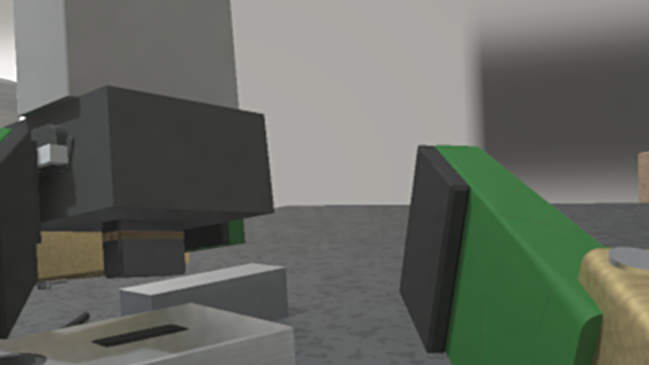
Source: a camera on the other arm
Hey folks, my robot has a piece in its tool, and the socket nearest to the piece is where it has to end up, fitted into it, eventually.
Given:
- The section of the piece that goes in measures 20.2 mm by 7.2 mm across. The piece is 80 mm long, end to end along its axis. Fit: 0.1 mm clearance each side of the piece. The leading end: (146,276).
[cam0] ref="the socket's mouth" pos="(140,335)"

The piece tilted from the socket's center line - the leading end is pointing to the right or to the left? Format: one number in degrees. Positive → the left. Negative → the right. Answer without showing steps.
0
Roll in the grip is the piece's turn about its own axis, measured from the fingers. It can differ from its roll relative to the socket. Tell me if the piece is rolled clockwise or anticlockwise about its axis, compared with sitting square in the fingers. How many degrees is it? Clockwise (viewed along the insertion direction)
0°
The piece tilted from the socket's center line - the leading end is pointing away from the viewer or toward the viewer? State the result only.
toward
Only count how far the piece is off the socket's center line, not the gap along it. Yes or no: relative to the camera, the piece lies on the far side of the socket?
Yes
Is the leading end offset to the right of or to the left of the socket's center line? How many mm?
right, 2 mm
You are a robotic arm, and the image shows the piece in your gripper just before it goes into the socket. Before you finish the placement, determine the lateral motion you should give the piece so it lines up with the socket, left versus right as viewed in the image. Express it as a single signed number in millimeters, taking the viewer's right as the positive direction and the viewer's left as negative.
-2 mm
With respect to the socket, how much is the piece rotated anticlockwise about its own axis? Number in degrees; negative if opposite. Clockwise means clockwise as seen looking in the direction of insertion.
11
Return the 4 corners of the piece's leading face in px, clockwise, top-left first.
(104,278), (123,276), (185,274), (167,276)
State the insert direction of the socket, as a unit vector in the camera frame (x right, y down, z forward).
[0.06, 1.00, 0.07]
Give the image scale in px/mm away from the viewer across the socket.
1.0
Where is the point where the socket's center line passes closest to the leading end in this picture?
(136,280)
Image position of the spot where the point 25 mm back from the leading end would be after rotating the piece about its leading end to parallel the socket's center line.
(138,171)
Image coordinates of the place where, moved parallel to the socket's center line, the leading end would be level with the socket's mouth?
(150,330)
